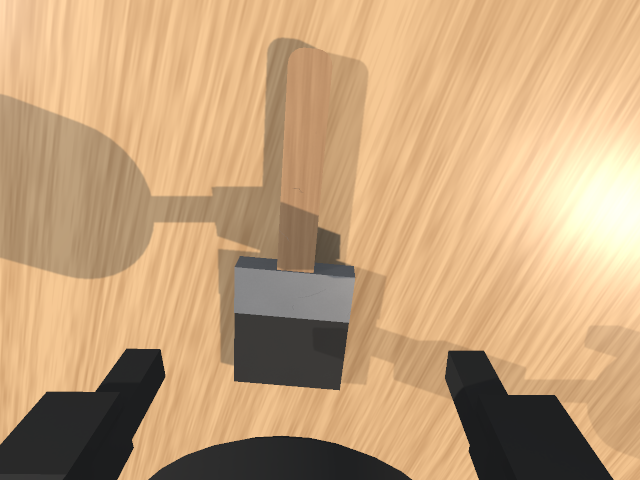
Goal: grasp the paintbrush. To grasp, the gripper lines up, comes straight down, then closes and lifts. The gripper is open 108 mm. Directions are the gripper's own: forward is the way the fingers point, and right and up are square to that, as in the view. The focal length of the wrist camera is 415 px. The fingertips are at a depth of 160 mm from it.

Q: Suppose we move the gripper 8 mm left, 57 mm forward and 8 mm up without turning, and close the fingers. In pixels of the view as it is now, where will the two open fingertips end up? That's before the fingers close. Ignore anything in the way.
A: (188, 273) and (401, 273)

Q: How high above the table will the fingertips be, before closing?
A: 6 mm

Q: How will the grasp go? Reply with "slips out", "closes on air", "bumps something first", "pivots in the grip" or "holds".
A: holds

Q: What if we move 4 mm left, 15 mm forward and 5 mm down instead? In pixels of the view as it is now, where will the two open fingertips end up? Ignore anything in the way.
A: (170, 346) and (424, 348)

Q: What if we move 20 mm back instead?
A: (143, 397) and (460, 399)

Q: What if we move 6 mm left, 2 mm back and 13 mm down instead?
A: (154, 388) and (428, 390)

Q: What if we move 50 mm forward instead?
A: (201, 294) and (419, 294)

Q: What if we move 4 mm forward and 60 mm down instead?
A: (188, 463) and (428, 465)

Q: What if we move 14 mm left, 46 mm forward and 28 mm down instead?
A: (178, 345) and (387, 346)

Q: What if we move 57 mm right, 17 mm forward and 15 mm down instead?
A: (313, 362) and (564, 363)
